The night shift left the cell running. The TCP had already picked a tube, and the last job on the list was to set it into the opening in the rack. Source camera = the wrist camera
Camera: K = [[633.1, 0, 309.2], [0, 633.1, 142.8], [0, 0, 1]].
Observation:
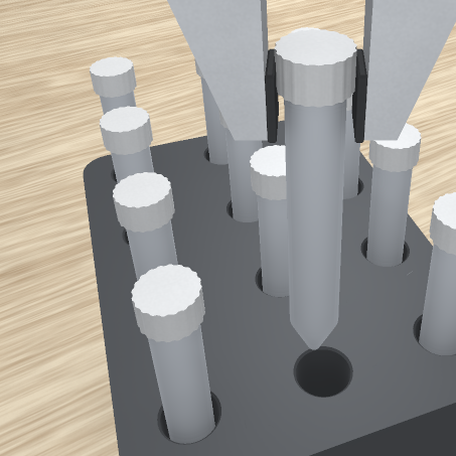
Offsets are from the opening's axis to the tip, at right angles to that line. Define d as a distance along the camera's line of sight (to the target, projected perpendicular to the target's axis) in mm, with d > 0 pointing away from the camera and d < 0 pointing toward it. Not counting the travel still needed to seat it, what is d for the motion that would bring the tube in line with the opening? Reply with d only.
4.7
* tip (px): [313, 344]
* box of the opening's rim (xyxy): [295, 348, 350, 395]
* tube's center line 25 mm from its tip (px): [314, 286]
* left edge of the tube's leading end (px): [308, 344]
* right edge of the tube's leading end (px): [319, 345]
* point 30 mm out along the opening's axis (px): [324, 307]
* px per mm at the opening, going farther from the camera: 2.7
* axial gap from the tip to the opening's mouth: 18.8 mm
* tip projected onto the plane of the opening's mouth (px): [313, 383]
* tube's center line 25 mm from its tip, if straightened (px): [314, 286]
